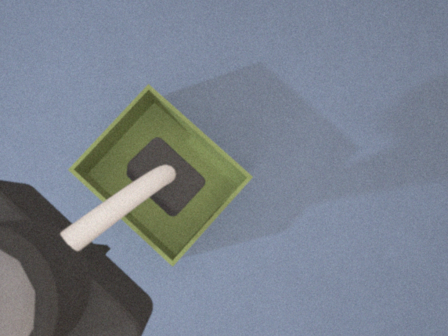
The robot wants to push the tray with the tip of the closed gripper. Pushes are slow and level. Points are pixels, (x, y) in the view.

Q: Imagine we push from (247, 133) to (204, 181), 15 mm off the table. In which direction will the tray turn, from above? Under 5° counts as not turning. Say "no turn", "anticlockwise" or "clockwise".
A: clockwise
